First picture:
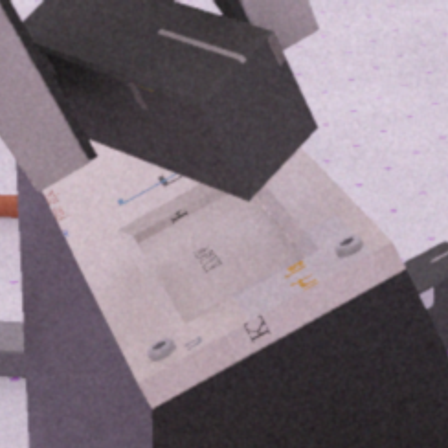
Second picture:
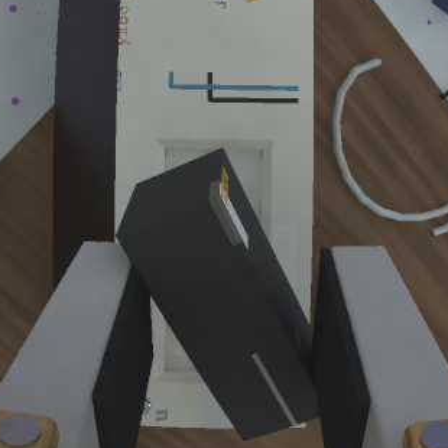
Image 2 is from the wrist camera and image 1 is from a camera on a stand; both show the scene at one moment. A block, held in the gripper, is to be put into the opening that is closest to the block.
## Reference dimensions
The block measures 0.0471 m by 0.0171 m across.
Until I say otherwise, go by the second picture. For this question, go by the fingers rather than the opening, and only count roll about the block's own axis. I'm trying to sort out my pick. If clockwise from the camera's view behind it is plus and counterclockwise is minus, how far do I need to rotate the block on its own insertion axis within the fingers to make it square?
25°
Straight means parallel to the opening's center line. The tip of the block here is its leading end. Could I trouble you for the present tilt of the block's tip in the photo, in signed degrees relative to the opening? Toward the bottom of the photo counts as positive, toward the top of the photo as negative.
-20°
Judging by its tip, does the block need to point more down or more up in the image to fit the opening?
down
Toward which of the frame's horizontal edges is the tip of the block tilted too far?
Toward the top edge
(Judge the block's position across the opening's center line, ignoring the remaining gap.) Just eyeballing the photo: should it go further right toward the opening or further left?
It should go further left.
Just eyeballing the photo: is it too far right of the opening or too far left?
It's too far right.
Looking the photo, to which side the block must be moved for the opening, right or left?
Left
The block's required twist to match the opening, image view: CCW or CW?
CW
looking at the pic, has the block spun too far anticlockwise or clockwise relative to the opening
anticlockwise
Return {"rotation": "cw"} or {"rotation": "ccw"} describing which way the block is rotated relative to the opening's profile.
{"rotation": "ccw"}
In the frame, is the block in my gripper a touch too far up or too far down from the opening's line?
up
